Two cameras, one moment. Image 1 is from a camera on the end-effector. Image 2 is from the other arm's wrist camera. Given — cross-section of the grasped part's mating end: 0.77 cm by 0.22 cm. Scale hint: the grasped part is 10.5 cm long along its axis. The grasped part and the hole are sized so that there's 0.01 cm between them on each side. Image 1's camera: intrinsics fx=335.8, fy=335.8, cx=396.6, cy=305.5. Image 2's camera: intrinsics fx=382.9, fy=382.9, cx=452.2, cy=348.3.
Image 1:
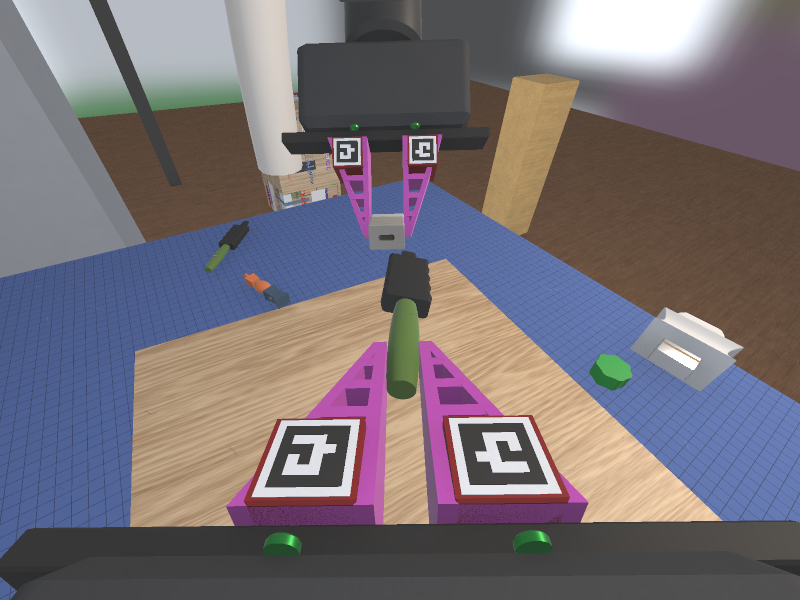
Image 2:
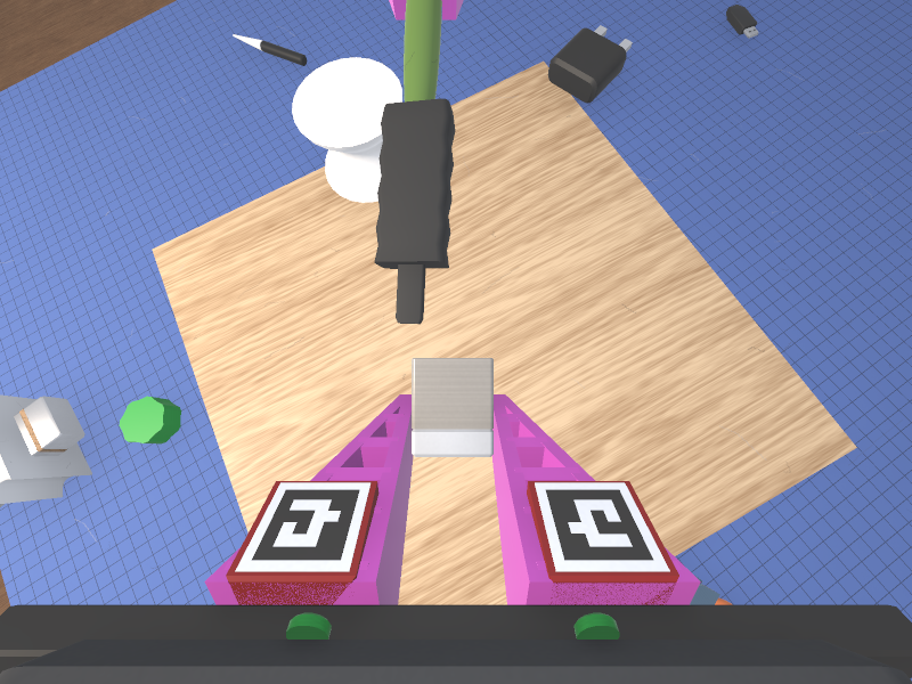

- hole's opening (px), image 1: [386, 237]
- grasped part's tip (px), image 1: [408, 253]
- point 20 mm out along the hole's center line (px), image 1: [385, 250]
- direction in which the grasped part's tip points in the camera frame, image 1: [0.05, -0.48, 0.87]
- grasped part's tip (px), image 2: [409, 323]
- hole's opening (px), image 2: [452, 357]
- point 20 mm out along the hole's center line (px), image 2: [452, 281]
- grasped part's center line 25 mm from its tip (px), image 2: [413, 233]
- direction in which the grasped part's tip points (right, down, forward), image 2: [-0.05, 1.00, -0.01]
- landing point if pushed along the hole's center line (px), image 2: [409, 357]
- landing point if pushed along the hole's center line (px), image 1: [408, 247]

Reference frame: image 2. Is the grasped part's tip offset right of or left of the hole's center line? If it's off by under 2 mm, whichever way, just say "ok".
left

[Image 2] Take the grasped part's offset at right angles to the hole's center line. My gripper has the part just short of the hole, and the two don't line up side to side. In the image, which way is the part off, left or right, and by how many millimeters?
Left, 11.6 mm

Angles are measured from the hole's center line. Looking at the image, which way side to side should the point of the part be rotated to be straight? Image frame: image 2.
Right

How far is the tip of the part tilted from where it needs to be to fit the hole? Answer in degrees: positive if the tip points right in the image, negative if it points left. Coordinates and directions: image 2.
-3°

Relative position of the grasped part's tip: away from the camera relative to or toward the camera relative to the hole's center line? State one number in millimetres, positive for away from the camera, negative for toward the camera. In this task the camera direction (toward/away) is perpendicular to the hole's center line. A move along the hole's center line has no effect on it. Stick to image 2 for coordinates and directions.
+6.4

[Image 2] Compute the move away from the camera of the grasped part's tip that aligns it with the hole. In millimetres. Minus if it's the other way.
-6.4

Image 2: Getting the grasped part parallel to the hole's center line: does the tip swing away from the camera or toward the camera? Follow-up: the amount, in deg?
1° toward
